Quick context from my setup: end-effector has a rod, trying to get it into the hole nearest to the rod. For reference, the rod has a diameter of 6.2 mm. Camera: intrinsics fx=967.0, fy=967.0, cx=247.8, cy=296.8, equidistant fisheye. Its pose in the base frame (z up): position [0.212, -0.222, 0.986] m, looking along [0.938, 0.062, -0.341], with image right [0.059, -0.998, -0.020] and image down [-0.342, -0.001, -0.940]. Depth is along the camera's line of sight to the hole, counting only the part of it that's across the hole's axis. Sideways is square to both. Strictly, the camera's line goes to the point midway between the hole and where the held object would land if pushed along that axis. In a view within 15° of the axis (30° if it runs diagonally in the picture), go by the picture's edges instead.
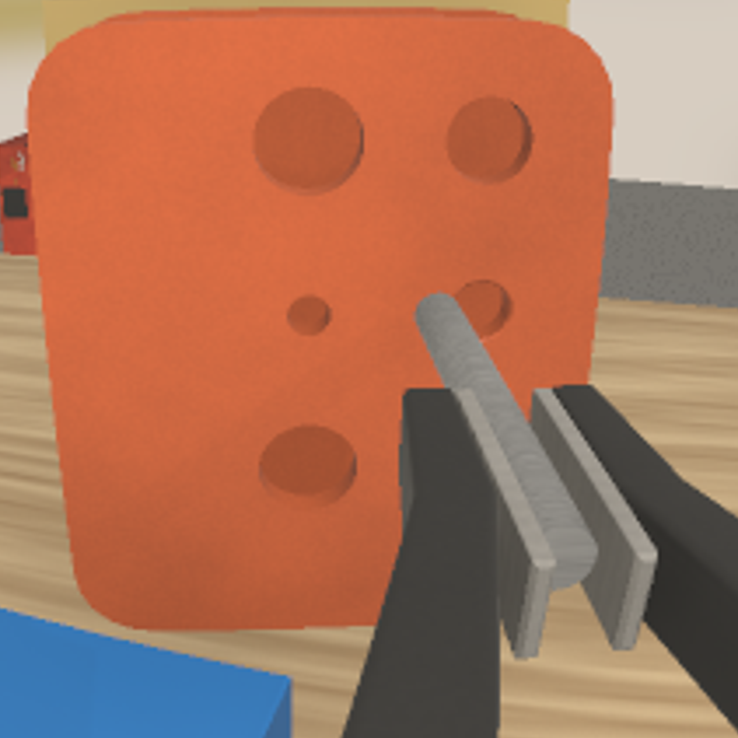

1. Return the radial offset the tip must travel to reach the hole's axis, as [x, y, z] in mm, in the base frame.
[0.5, -6.7, -0.9]

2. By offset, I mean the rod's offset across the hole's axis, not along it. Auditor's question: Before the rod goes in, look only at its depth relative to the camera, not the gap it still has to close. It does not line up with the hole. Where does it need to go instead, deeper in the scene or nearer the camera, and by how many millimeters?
Deeper in the scene, 4 mm

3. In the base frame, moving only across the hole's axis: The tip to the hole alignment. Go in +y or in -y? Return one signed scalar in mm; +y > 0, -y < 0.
-7

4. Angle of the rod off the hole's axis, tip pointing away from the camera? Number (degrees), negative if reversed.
1

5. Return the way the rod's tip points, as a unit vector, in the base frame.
[1.00, 0.06, -0.01]

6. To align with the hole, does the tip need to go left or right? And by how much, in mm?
5 mm right

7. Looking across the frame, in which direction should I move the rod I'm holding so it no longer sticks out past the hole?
To the right.

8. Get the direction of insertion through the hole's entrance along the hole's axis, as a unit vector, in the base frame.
[1.00, 0.07, 0.00]

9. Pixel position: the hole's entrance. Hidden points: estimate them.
[480, 311]

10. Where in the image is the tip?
[437, 314]

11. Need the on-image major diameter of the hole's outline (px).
61

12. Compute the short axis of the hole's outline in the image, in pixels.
55

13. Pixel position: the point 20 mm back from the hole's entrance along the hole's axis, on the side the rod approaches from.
[519, 371]

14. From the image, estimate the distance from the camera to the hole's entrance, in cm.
13.3 cm

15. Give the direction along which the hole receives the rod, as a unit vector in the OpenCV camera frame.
[-0.01, -0.34, 0.94]

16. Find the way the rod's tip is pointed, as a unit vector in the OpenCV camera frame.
[0.00, -0.33, 0.94]

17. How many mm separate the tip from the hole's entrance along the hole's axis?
3 mm

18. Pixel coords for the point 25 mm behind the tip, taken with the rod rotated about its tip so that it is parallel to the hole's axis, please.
[480, 397]

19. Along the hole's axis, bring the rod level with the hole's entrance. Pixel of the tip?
[433, 306]
